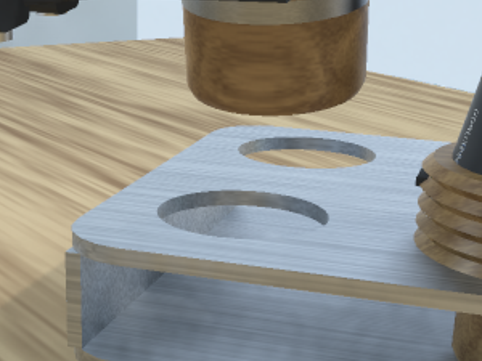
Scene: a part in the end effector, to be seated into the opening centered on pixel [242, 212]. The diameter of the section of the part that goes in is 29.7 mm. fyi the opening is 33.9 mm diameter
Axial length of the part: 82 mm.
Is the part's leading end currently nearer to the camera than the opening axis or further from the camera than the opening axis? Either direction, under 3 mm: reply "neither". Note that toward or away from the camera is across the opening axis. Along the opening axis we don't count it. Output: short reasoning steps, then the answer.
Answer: Leading end at [275, 85], opening at [242, 212]
Gap along the axis ≈ 28.5 mm
Pushed straight in, it lands at [266, 247]
Its miss has a component of 33.6 px nearer to the camera
Scale that way ≈ 1.57 px/mm
Offset = 33.6 / 1.57 = 21.4 mm
Final answer: nearer

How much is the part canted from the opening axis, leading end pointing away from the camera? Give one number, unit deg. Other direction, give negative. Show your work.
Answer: If it were straight, the part would be seen about 81° from end-on
It's seen about 70° from end-on
Its top leans 81 - 70 = 11° nearer to the camera, so its leading end points further from the camera
Final answer: 11
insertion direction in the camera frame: [-0.03, 0.92, 0.39]
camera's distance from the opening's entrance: 20.5 cm
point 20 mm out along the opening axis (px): [247, 110]
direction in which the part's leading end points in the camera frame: [0.05, 0.84, 0.55]
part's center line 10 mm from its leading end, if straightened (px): [279, 22]
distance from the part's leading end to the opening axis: 21.9 mm
